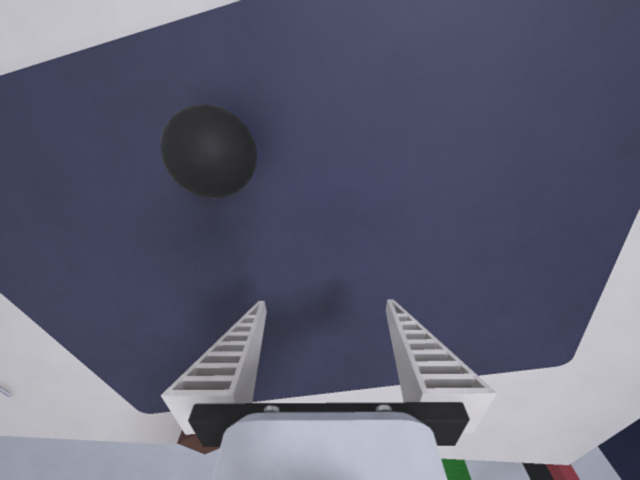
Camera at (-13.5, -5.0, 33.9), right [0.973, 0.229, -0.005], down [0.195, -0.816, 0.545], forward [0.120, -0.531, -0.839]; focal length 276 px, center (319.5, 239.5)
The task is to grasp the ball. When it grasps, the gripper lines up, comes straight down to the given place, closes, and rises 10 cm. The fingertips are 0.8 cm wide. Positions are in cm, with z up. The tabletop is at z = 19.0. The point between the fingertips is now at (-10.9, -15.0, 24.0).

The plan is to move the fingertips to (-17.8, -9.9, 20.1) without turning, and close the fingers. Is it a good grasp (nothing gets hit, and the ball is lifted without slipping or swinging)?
Yes

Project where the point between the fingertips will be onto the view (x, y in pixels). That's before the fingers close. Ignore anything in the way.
(213, 151)

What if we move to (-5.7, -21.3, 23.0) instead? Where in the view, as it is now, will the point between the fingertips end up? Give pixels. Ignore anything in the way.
(377, 370)

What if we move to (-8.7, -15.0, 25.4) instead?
(370, 335)

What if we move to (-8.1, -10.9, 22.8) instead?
(403, 236)

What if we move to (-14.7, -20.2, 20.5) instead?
(253, 310)

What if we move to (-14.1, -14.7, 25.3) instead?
(257, 309)

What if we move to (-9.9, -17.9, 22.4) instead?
(330, 320)

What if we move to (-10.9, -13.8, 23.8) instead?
(331, 284)

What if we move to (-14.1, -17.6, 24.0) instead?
(255, 328)
